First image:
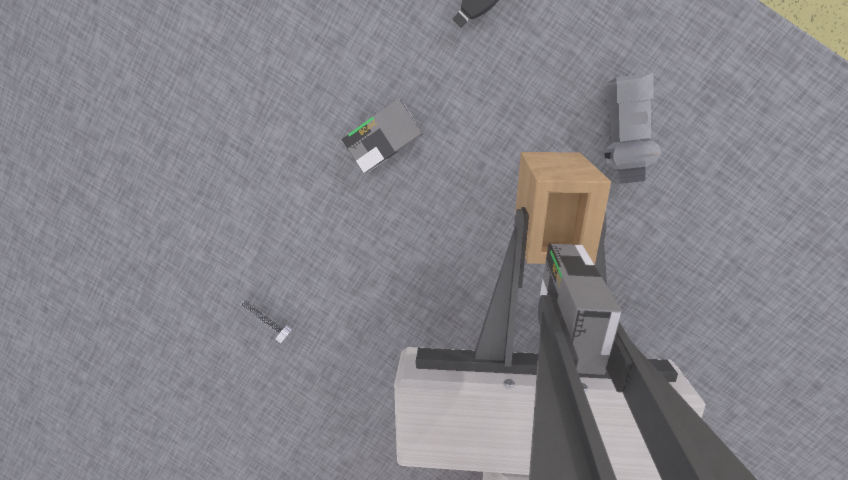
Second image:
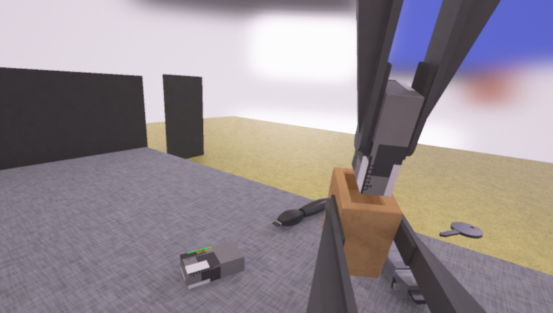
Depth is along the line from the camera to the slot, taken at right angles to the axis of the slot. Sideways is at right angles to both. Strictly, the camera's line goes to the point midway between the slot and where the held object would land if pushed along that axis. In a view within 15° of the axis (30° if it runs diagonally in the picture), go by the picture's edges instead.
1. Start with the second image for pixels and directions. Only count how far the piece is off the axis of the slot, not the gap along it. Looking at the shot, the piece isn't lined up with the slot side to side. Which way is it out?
Right

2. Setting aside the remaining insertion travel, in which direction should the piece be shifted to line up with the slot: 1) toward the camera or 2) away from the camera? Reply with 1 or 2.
2

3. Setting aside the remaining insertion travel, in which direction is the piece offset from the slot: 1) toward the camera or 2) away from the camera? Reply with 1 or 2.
1
